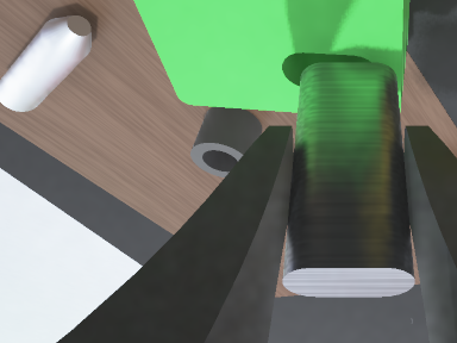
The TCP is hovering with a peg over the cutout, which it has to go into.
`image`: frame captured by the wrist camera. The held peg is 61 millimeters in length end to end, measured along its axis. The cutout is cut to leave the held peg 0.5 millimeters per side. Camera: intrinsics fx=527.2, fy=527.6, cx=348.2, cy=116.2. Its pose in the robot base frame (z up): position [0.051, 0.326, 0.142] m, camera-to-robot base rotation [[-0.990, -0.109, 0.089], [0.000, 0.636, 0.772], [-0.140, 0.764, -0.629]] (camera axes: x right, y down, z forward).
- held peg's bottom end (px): (348, 80)
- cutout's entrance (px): (330, 72)
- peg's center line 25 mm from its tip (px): (348, 148)
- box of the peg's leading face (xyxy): [300, 62, 396, 97]
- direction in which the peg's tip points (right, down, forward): [0.00, -0.74, 0.67]
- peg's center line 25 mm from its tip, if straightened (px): (335, 150)

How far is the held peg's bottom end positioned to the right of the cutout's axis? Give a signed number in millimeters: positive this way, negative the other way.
+6

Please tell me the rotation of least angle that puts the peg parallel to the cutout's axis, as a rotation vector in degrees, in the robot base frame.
[-3, 8, 0]

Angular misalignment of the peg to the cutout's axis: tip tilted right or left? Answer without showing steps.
left

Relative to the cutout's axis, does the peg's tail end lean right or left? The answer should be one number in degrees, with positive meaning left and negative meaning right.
-8

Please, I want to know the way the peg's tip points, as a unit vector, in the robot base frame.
[0.14, 0.05, -0.99]

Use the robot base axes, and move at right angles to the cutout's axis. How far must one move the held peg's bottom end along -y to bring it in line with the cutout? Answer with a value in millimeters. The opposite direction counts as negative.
0

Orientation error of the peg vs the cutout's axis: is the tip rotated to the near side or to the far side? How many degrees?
4° to the far side

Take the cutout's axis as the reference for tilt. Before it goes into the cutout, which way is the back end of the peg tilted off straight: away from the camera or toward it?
The back end is tilted 4° toward the camera.

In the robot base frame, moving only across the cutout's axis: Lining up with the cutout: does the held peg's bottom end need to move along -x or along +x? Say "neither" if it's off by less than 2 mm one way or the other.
+x

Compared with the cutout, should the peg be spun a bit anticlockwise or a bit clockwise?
anticlockwise

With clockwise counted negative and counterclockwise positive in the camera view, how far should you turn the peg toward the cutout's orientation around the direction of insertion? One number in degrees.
+3°
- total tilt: 8°
